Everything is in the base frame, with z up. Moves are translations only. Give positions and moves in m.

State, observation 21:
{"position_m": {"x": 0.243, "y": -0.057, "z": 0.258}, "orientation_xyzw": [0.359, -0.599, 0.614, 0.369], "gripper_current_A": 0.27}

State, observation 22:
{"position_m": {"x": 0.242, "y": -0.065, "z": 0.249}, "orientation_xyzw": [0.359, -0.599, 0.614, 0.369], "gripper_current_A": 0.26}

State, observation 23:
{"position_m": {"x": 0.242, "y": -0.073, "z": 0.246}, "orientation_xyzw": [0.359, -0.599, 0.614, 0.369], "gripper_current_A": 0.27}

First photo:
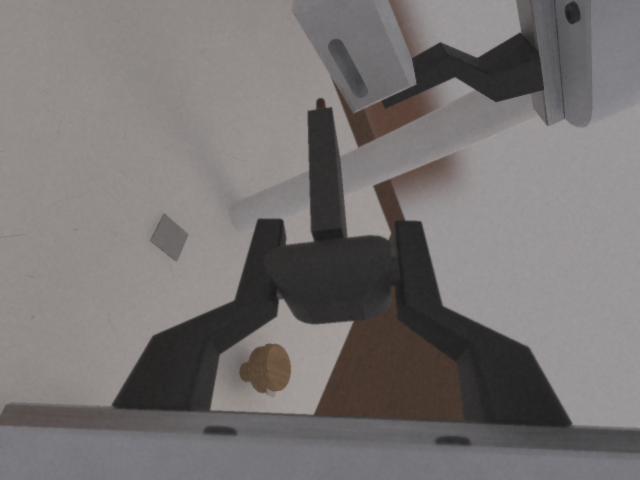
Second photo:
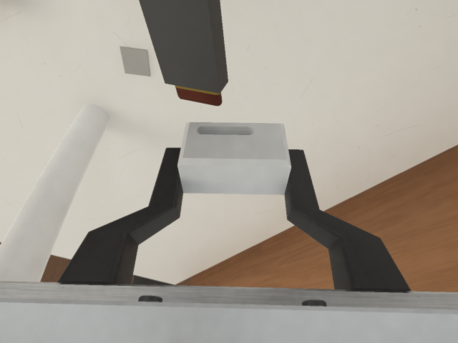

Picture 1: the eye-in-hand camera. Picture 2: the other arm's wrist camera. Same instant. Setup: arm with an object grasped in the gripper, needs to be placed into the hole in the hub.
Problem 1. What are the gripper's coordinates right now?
{"x": 0.242, "y": -0.073, "z": 0.246}
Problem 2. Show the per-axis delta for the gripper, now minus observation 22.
{"x": 0.000, "y": -0.008, "z": -0.003}
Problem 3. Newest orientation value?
[0.359, -0.599, 0.614, 0.369]
